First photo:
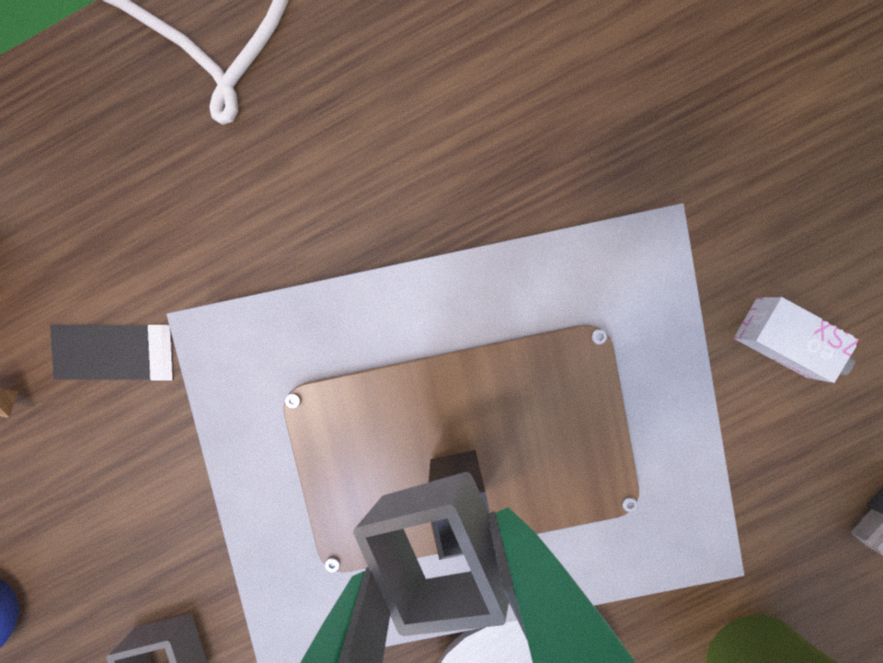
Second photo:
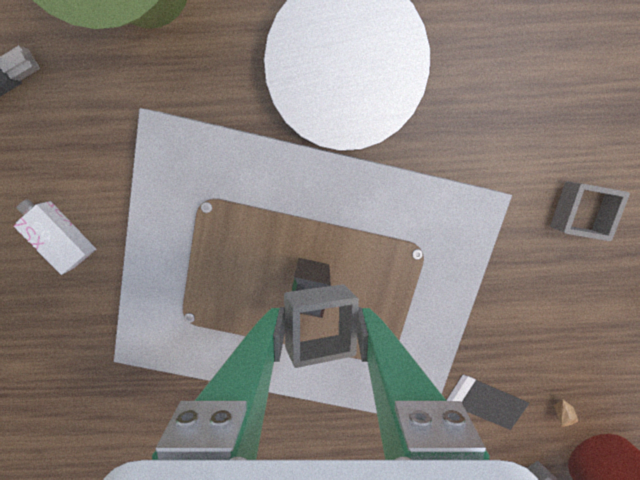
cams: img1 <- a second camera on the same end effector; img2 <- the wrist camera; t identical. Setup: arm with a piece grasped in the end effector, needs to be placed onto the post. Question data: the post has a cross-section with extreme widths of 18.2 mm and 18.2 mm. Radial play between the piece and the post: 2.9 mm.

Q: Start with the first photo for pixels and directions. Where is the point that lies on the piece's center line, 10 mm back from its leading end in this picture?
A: (432, 558)

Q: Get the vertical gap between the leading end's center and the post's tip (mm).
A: 7.2

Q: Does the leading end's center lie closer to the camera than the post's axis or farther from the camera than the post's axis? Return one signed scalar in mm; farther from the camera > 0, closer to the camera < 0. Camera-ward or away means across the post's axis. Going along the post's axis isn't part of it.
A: -4.0

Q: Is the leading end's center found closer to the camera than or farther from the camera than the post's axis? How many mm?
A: 4.0 mm closer

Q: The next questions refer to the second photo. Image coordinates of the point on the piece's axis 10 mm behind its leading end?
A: (322, 327)

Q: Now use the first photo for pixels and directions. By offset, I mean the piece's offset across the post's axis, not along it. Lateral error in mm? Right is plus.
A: -5.2 mm

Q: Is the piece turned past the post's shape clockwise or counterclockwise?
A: counterclockwise

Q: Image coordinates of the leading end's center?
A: (444, 533)

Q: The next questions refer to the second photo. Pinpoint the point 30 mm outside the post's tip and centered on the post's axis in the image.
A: (306, 328)

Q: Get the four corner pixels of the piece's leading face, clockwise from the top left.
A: (283, 292), (345, 283), (343, 339), (285, 349)

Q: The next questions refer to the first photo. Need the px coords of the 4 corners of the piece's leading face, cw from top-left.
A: (379, 495), (470, 470), (516, 574), (421, 589)

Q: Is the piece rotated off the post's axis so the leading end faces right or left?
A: Right

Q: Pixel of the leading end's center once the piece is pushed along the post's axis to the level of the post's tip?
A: (444, 518)

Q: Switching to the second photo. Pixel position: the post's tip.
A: (308, 299)

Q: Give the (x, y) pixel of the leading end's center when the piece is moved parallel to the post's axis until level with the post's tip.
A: (315, 310)

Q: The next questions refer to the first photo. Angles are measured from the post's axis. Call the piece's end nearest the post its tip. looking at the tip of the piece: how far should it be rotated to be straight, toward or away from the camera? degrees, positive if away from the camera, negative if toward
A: +4°

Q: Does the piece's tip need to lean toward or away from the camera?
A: It needs to lean away from the camera.

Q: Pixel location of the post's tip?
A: (462, 530)

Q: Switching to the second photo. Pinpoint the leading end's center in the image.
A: (315, 316)

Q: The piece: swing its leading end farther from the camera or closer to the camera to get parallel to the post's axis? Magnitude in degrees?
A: 3° farther

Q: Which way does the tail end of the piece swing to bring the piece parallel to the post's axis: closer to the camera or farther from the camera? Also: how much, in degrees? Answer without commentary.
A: 3° closer
